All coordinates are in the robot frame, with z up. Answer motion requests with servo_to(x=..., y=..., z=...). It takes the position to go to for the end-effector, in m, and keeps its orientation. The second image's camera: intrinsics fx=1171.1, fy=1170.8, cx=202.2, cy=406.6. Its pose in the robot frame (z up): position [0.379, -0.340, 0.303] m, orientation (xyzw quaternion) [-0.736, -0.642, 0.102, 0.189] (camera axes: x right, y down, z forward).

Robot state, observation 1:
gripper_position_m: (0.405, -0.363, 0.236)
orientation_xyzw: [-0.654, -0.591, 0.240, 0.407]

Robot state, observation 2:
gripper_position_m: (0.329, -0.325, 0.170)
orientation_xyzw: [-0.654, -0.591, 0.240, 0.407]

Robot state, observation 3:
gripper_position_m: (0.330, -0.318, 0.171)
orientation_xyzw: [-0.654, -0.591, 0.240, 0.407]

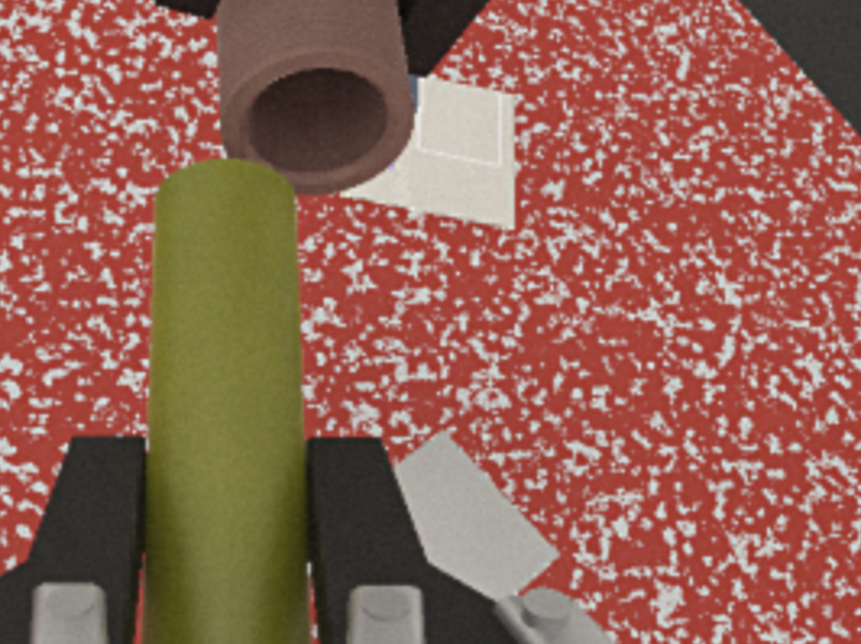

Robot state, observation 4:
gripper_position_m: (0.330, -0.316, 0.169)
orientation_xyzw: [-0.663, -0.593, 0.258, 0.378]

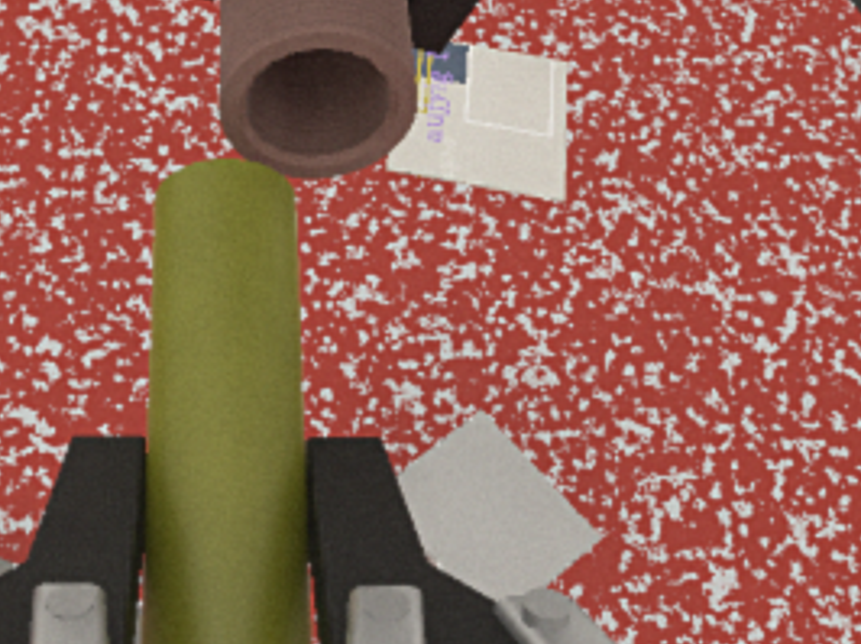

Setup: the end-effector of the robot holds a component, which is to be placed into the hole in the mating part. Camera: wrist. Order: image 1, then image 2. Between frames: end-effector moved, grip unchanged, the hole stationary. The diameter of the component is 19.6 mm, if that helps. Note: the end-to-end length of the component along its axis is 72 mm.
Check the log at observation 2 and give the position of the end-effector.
(0.329, -0.325, 0.170)

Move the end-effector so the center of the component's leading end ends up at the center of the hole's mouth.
servo_to(x=0.321, y=-0.302, z=0.176)
